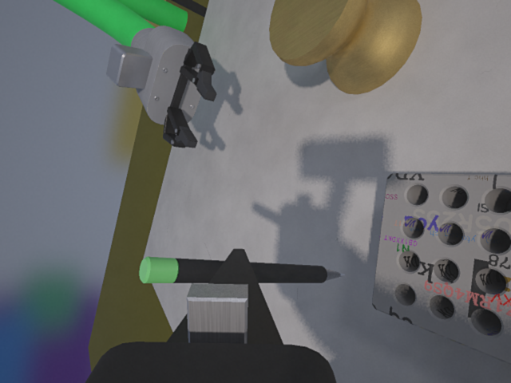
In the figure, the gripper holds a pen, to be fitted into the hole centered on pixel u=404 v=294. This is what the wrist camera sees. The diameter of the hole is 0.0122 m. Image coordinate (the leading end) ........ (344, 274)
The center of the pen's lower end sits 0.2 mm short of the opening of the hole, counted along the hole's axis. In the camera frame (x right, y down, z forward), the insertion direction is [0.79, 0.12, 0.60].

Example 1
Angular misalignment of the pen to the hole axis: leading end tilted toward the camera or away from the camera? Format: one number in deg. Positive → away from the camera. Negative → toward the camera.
+2.0
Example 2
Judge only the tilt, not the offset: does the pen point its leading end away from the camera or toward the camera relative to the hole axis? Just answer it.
Away
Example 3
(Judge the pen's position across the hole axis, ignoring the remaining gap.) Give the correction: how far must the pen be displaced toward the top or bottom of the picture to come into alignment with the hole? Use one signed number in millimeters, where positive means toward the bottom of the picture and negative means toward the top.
+16.0 mm
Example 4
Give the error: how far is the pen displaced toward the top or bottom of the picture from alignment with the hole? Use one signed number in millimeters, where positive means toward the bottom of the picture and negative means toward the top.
-16.0 mm
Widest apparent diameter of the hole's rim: 23 px
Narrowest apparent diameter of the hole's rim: 19 px
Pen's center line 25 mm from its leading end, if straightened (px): (320, 276)
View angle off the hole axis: 28.3°
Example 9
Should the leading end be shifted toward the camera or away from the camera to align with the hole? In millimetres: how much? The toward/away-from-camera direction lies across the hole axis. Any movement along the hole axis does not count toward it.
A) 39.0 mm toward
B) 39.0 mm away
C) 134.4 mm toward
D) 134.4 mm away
A
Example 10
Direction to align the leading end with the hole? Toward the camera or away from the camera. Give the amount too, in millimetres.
Toward, 39.0 mm
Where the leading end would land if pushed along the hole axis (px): (344, 274)
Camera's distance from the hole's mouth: 20.7 cm
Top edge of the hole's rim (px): (401, 284)
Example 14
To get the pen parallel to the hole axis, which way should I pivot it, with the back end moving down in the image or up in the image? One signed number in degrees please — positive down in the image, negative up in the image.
+3.2
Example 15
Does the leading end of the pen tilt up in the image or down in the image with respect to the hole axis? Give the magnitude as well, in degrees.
Down, 3.2°
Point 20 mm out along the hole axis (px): (385, 298)
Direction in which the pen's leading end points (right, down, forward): [0.78, 0.18, 0.60]
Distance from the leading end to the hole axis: 42.2 mm
